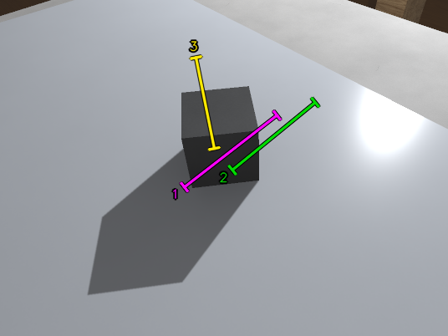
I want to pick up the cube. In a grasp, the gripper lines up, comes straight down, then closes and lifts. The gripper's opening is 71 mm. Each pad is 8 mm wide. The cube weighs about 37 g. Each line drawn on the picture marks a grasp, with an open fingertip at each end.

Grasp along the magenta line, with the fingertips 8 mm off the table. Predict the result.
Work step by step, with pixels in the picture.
Open fingertips: (184, 187) and (276, 115)
Way in: clear.
The fingers overlap it by 26 mm from their tips.
Width at the pads: 47 mm
Once gripped, the pads press on it about 10° from head-on.
Weight: about 37 g
Center of mass: (220, 136), 5 mm horizontally from the middle of where it's gripped
The pads can hold that.
Answer: It's held firmly, and lifts cleanly.
